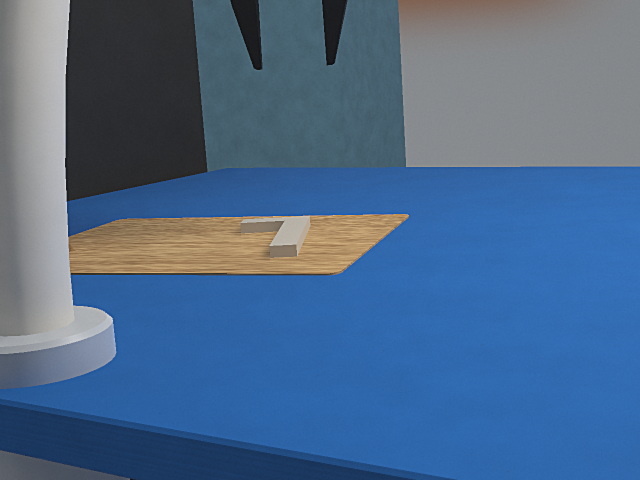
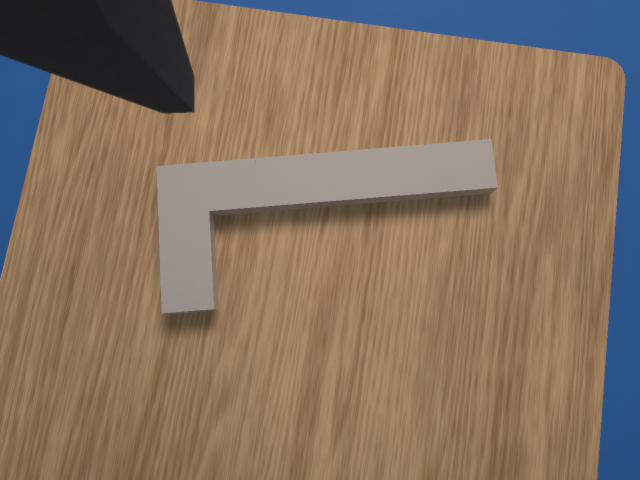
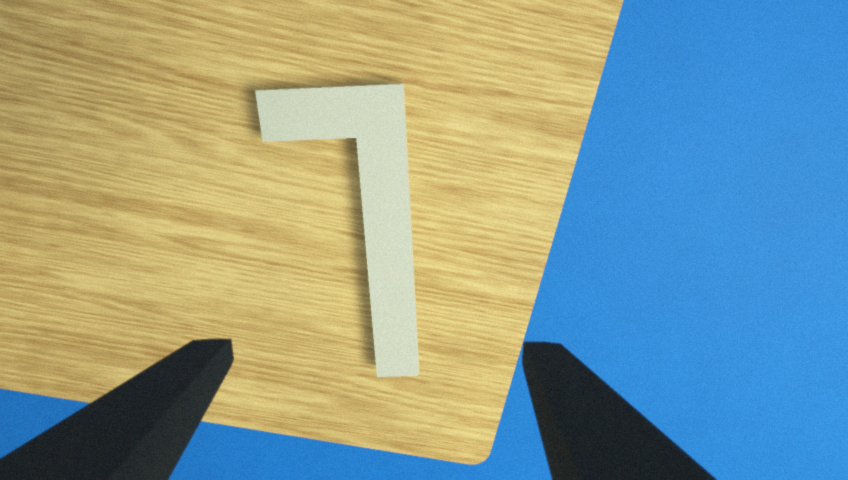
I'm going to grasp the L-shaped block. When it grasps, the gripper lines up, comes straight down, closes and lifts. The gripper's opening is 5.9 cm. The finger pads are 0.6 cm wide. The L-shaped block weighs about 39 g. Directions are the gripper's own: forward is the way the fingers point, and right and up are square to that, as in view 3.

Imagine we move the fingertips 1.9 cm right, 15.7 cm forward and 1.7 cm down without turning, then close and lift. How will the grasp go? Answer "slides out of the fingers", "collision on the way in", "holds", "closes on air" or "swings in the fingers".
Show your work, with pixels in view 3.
Open fingertips: (387, 212) and (504, 213)
Their height above the table: -0.4 cm
Way in: a finger hits the L-shaped block at (385, 225).
Answer: collision on the way in
